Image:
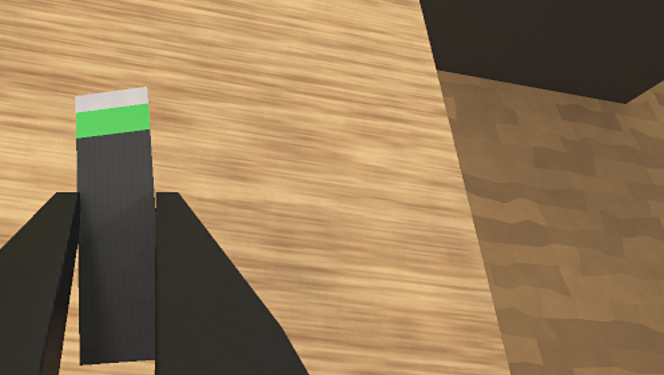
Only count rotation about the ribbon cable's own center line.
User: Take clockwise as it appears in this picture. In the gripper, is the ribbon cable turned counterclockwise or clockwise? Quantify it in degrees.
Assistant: Counterclockwise, 10°
